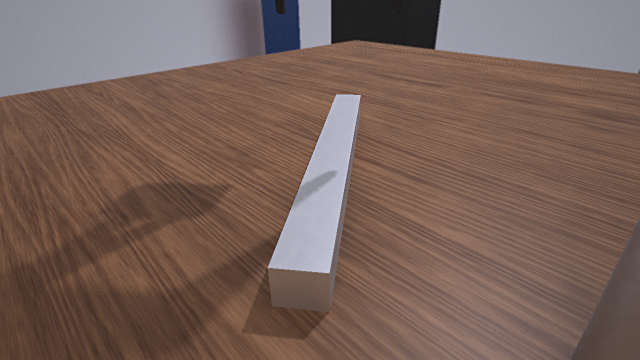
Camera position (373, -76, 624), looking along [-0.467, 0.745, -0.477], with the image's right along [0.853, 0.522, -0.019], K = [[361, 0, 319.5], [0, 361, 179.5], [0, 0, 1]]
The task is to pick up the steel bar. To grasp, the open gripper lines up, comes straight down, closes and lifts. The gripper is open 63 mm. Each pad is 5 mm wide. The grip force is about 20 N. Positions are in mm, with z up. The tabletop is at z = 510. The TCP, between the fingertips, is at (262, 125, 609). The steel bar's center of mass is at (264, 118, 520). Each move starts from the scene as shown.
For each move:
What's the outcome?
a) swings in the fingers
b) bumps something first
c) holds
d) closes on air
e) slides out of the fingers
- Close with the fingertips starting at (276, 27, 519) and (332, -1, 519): e
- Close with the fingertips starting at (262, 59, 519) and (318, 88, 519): a
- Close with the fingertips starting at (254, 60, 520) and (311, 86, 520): a
